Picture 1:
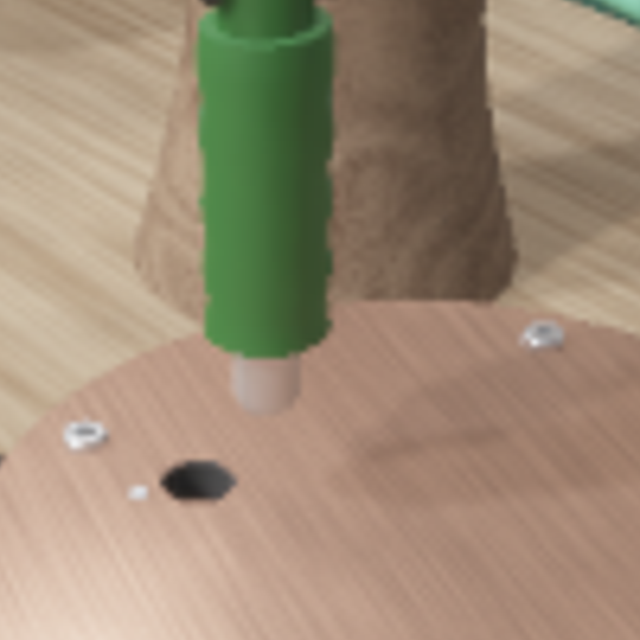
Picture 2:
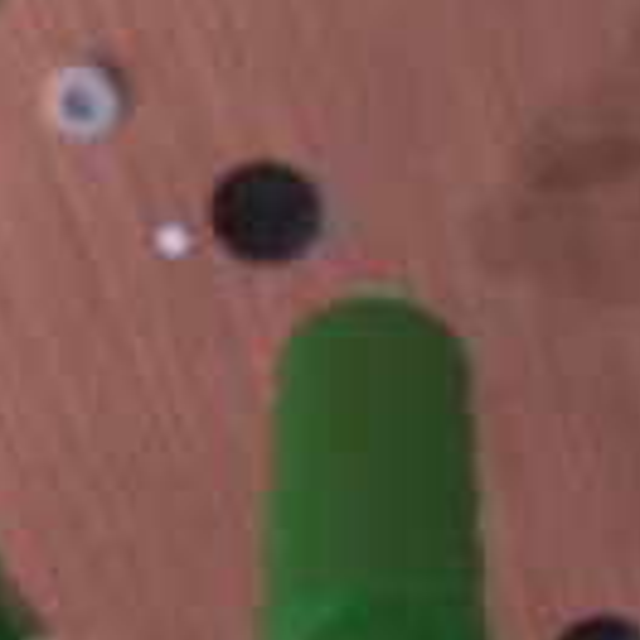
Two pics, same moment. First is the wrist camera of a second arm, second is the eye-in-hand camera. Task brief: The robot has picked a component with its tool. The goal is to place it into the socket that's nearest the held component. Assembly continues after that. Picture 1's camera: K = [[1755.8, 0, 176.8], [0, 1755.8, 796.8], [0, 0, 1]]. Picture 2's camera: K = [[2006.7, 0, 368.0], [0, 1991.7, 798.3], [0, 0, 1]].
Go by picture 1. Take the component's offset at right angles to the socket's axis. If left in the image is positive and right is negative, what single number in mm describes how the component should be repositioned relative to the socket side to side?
+7.8 mm

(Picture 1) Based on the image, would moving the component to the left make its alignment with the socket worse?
No

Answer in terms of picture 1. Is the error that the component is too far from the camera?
No

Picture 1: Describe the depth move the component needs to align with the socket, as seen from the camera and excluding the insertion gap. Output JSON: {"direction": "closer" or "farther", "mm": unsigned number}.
{"direction": "farther", "mm": 1.4}

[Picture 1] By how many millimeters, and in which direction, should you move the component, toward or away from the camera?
1.4 mm away from the camera

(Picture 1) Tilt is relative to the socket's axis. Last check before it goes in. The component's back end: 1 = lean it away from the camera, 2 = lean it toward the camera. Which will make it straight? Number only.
2

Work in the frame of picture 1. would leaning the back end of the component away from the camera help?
no

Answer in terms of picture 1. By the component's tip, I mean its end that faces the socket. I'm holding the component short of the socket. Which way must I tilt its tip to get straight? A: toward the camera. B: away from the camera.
B
